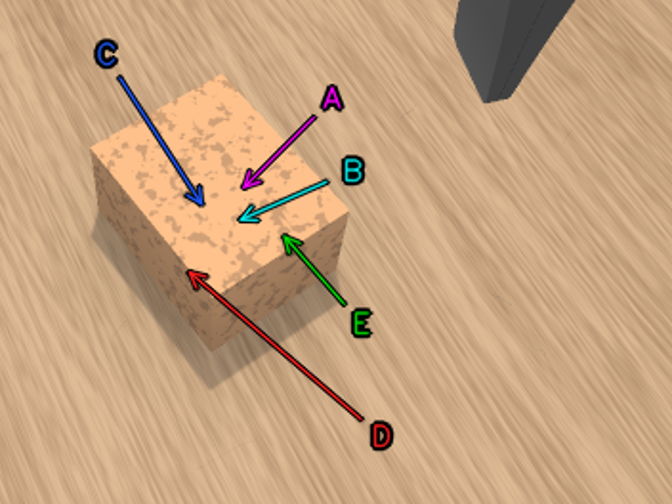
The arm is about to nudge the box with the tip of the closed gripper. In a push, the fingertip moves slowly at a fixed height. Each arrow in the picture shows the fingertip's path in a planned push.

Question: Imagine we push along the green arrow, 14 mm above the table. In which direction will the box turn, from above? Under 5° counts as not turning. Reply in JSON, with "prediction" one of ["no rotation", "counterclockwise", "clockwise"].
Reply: {"prediction": "counterclockwise"}
